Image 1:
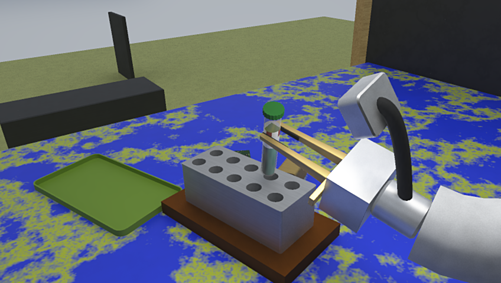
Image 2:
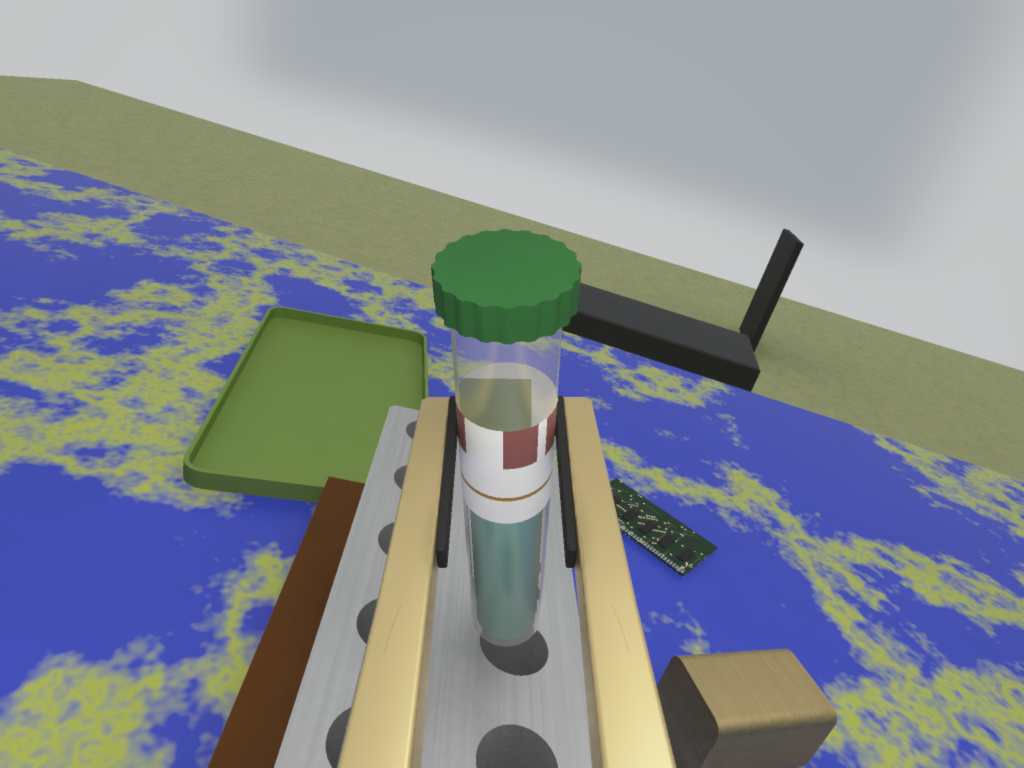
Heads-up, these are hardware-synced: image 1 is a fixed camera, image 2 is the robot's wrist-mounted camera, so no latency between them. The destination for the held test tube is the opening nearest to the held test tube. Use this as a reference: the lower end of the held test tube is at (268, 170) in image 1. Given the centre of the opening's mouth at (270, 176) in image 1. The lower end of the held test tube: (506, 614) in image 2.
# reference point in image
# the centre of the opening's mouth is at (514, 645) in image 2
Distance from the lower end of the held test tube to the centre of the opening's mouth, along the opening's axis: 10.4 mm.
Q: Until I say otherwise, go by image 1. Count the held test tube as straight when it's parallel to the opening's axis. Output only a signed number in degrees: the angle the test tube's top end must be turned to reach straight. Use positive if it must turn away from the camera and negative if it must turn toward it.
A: 21

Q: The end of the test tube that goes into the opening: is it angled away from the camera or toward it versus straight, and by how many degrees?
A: Away from the camera, 21°

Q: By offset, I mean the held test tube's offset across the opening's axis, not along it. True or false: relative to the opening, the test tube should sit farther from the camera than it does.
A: True

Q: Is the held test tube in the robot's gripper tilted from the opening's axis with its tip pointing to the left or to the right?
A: Left

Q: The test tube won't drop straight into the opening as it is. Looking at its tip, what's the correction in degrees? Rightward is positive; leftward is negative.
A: +3°
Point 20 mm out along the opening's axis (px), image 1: (270, 163)
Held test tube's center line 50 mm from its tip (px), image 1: (270, 145)
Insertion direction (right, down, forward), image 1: [0.02, 0.90, 0.44]
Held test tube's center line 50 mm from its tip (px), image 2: (506, 502)
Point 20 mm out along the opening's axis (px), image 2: (532, 594)
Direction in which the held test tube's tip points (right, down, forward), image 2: [0.00, 0.75, 0.66]
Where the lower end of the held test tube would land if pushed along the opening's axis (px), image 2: (497, 640)
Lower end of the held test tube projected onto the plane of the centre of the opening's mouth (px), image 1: (268, 177)
